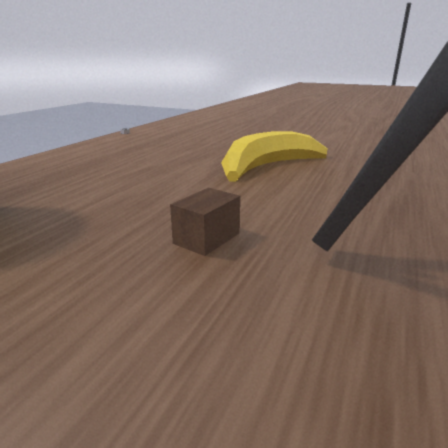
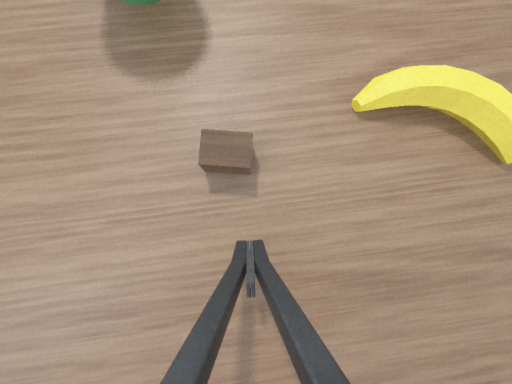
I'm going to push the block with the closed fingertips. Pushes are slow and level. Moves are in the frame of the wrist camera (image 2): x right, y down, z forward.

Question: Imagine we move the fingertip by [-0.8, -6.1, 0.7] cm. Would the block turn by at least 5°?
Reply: Yes.

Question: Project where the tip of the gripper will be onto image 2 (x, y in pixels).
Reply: [237, 147]

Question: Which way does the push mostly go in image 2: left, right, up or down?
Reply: up

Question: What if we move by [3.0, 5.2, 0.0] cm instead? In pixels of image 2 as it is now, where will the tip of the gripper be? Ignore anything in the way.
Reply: [299, 332]

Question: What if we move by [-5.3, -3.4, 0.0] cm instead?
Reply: [161, 190]

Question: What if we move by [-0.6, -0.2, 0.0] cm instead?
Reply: [239, 242]

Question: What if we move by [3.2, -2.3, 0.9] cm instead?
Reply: [299, 207]
